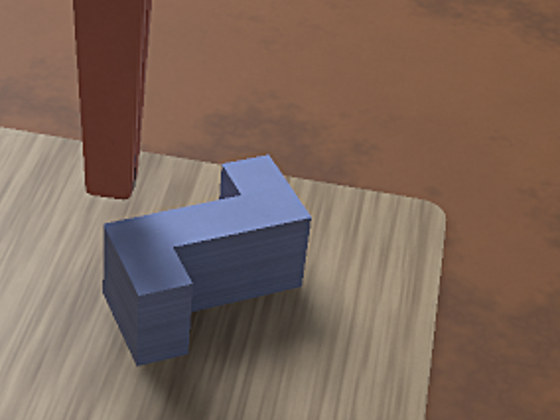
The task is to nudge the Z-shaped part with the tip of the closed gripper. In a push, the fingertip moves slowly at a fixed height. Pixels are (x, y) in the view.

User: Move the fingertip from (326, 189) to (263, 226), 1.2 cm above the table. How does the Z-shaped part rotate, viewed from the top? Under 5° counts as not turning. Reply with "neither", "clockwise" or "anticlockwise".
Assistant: neither
